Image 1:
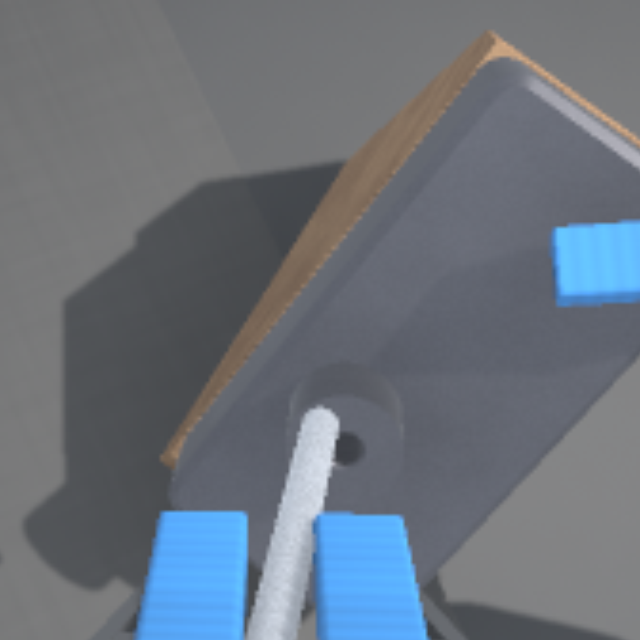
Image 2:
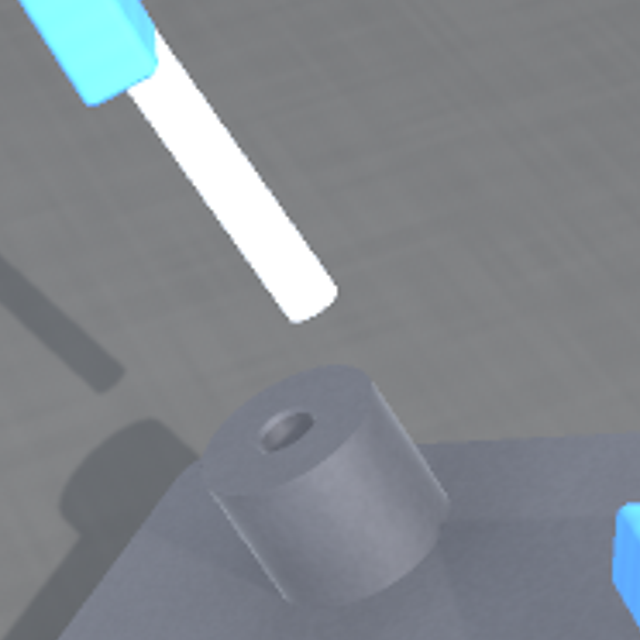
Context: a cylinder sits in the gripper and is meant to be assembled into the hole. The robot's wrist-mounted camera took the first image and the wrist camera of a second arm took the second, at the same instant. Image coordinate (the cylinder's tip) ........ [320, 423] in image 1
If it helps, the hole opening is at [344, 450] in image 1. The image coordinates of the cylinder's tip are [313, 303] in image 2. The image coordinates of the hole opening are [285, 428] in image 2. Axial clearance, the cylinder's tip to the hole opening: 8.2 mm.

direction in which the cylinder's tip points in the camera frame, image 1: [0.22, -0.32, 0.92]
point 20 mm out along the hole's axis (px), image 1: [342, 513]
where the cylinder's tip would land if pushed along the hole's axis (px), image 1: [322, 401]
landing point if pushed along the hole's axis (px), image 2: [359, 372]

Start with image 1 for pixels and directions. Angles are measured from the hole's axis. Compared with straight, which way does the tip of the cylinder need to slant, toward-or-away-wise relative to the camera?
Away from the camera
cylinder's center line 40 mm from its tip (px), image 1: [284, 578]

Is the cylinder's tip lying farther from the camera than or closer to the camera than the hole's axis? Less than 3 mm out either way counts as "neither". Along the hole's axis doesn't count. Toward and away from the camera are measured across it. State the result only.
closer

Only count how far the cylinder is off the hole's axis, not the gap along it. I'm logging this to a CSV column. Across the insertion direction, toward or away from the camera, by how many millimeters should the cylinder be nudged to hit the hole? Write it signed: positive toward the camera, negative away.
-7.8

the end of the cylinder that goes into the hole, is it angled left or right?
right
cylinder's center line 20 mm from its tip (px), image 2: [190, 130]
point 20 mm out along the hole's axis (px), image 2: [170, 259]

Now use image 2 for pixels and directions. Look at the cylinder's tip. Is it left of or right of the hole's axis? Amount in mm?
right, 8.5 mm

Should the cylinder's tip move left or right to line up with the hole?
left

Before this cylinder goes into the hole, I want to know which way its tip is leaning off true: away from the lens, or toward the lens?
Toward the lens

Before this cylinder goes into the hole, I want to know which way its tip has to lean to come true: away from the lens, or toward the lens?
Away from the lens
